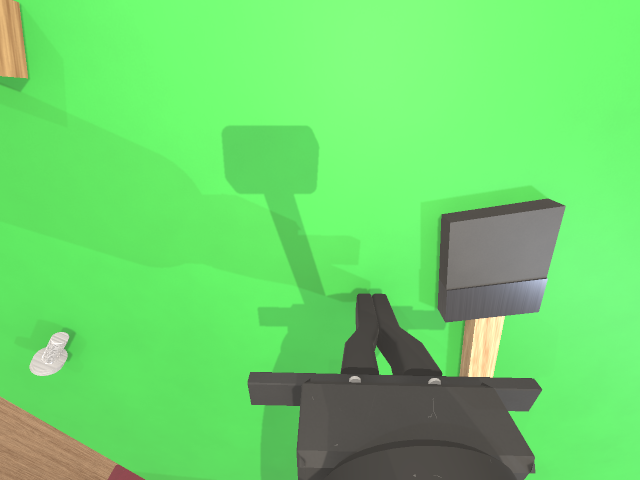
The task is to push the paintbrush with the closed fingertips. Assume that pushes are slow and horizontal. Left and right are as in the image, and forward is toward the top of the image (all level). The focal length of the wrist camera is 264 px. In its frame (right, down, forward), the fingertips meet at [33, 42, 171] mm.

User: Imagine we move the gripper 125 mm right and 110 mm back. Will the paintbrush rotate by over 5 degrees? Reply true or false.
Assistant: true

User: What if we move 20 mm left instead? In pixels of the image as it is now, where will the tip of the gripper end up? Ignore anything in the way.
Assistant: [339, 304]

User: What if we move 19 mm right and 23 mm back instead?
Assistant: [395, 331]

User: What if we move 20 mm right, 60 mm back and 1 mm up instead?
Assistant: [389, 368]

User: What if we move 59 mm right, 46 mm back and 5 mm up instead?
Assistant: [450, 360]
